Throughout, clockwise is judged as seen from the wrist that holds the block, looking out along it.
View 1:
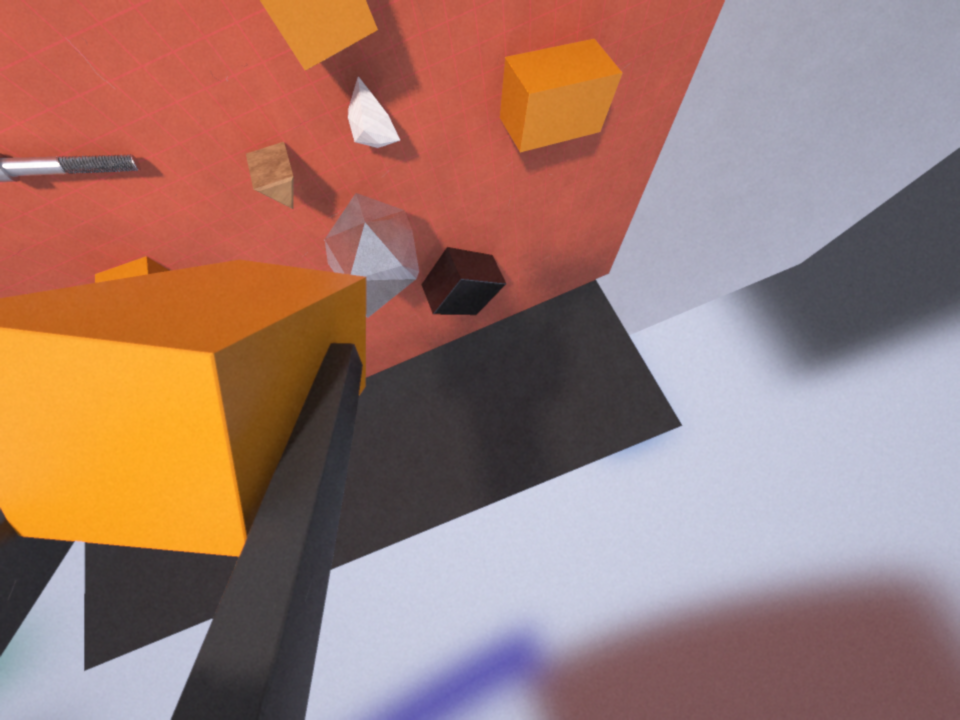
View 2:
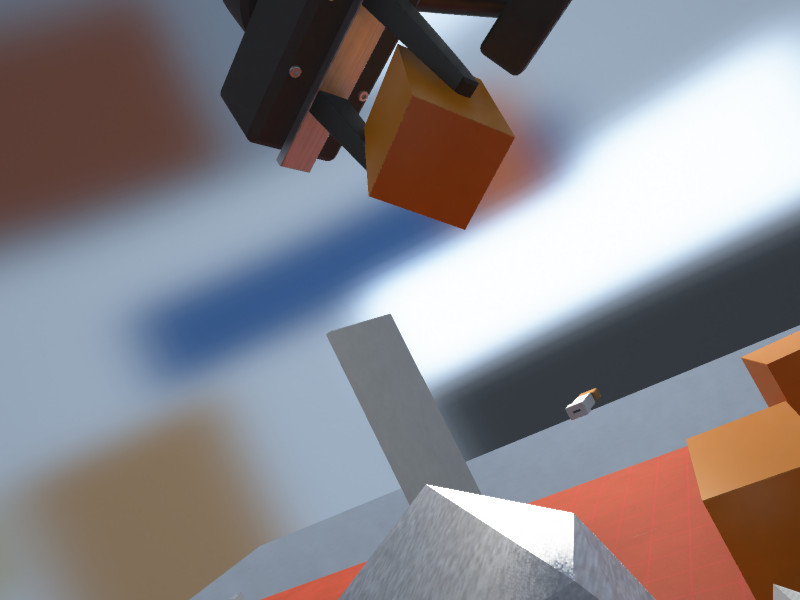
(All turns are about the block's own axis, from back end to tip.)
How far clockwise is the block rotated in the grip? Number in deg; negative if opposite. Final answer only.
7
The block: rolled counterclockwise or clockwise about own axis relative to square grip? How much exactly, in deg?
7° clockwise
